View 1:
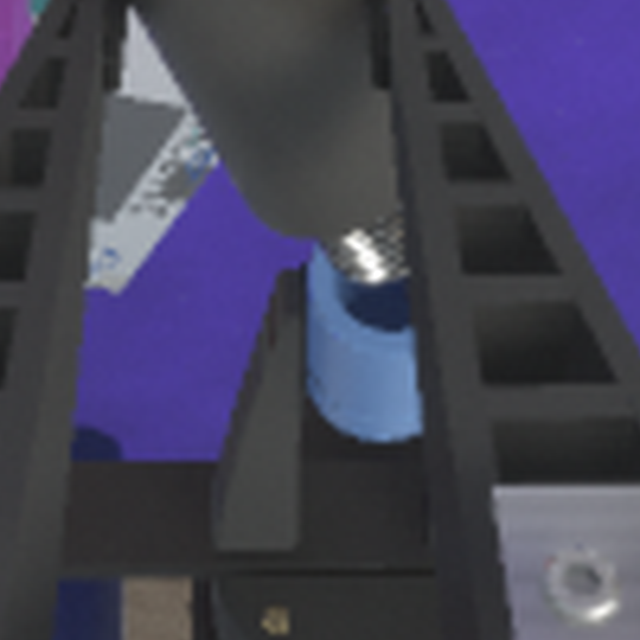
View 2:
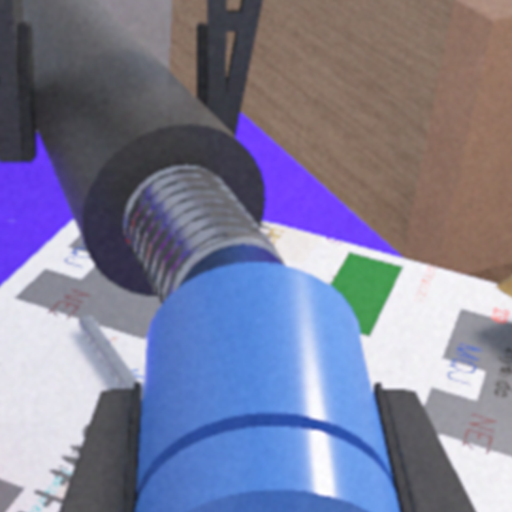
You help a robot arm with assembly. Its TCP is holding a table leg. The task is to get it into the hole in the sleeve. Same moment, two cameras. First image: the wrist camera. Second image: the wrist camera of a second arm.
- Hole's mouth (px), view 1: (390, 277)
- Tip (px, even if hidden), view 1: (379, 235)
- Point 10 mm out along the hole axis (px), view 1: (394, 244)
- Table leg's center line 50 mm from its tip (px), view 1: (263, 20)
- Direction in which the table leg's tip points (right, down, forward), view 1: [0.33, 0.64, 0.70]
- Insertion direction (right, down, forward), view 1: [0.01, 0.63, 0.78]
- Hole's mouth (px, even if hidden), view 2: (253, 348)
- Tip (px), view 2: (231, 296)
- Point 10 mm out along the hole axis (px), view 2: (249, 295)
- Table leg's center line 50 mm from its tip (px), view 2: (124, 136)
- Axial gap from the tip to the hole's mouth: 11.0 mm
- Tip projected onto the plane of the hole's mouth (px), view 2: (234, 355)
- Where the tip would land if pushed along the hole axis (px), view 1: (375, 271)
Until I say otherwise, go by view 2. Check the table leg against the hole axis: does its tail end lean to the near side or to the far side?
Far side
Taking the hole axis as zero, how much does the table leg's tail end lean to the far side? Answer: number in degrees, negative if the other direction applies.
2
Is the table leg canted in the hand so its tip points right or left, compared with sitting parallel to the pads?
Right
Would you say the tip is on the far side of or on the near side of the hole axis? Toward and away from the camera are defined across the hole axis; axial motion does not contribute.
Far side
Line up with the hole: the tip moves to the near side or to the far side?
Near side
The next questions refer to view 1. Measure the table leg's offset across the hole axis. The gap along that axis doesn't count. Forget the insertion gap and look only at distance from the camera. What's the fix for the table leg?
Move it toward the camera.
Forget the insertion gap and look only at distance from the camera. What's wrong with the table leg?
Too far from the camera.
